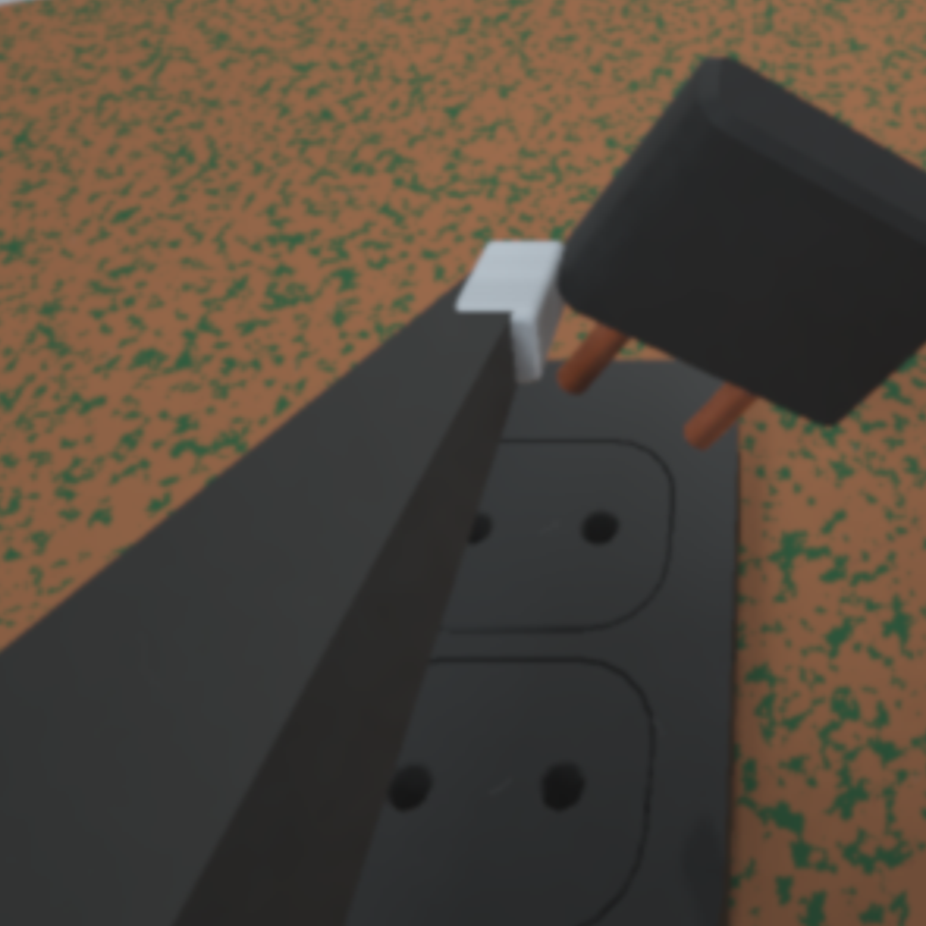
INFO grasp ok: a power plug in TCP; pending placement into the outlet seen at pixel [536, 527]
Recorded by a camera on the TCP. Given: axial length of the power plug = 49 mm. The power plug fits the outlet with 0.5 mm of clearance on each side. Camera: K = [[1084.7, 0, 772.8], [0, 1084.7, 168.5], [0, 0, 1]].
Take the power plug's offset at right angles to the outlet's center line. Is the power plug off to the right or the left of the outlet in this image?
The right
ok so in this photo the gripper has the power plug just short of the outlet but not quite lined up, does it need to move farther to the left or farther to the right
farther to the left
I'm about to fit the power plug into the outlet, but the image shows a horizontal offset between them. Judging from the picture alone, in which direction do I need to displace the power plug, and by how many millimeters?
Left, 16.0 mm.
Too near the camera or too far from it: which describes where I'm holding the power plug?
Too near the camera.
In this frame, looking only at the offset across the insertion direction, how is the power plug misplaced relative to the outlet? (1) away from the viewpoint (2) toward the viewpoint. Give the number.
2
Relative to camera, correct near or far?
Far
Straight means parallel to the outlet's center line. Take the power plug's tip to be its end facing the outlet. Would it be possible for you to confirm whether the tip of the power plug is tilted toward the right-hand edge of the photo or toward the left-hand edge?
It is tilted toward the left-hand edge.
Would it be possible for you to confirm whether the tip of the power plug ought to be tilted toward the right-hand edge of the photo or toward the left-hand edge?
It ought to be tilted toward the right-hand edge.
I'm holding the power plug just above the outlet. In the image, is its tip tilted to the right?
No
